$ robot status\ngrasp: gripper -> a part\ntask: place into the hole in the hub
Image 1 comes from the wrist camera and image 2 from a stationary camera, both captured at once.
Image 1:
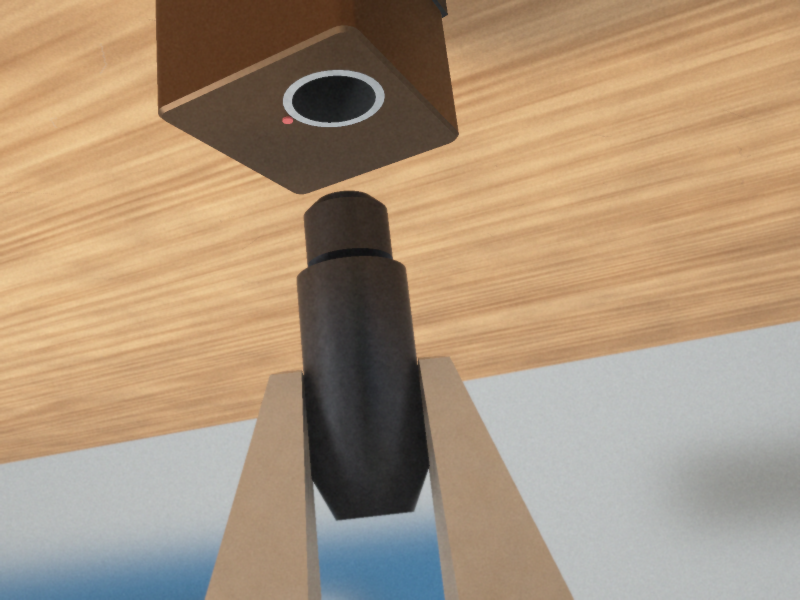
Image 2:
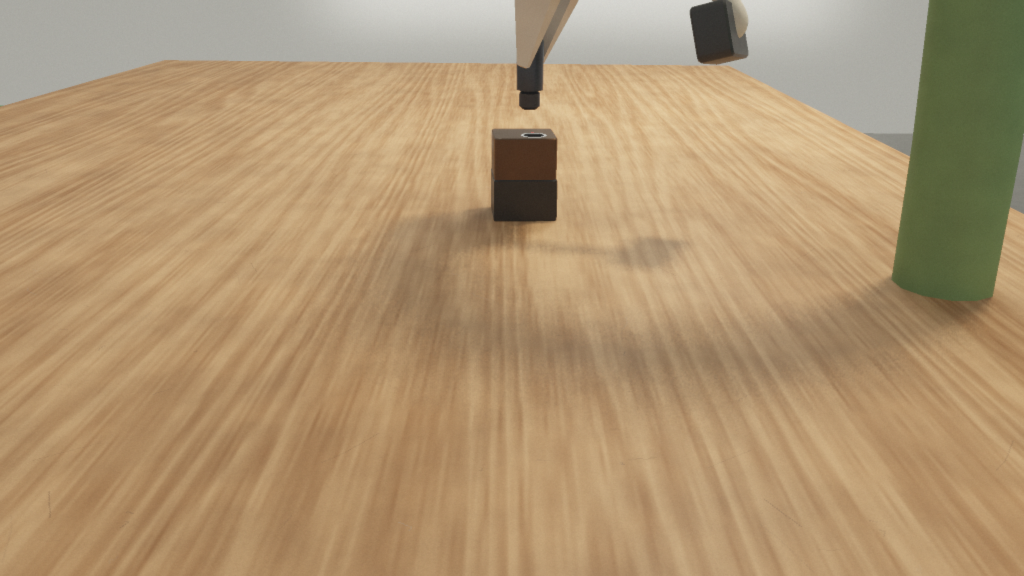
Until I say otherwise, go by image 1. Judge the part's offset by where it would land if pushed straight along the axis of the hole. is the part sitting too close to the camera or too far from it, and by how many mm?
too far from the camera, 4 mm
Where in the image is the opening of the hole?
(334, 100)
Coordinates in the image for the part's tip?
(344, 203)
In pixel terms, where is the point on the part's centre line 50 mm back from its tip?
(372, 483)
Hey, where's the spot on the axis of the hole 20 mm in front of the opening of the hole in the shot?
(343, 199)
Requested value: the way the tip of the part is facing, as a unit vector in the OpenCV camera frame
[-0.11, -0.96, 0.27]
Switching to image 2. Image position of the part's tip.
(529, 109)
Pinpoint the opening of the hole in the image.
(533, 135)
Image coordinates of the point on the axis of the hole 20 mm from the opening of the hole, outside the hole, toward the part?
(534, 108)
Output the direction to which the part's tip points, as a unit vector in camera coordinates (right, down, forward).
[-0.01, 0.94, 0.35]
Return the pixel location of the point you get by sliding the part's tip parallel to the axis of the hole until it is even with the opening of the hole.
(529, 134)
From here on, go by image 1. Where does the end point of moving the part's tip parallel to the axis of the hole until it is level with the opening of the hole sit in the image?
(335, 111)
